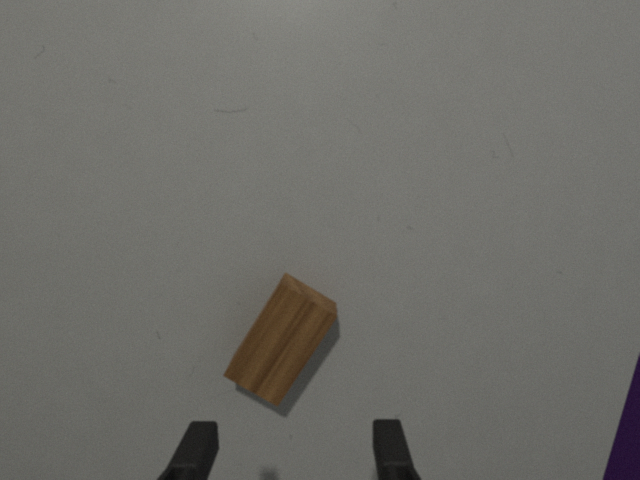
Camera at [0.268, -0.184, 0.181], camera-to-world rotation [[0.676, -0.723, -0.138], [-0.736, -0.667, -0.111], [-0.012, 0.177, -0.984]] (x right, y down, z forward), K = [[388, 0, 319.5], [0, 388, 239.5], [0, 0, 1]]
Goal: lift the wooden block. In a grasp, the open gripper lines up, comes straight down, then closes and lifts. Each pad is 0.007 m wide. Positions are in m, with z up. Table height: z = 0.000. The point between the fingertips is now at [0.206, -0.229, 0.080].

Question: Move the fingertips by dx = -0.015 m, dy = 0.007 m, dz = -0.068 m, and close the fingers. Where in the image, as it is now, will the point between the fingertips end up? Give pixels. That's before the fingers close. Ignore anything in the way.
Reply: [273, 348]

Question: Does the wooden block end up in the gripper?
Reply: Yes.

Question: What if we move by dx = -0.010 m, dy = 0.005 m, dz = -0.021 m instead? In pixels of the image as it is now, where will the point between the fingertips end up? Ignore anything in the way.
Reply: [271, 405]

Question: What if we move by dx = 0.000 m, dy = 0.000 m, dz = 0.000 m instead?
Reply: [295, 434]

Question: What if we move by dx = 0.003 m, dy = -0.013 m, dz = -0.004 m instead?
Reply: [334, 446]

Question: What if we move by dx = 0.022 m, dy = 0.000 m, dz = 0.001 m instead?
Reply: [346, 386]
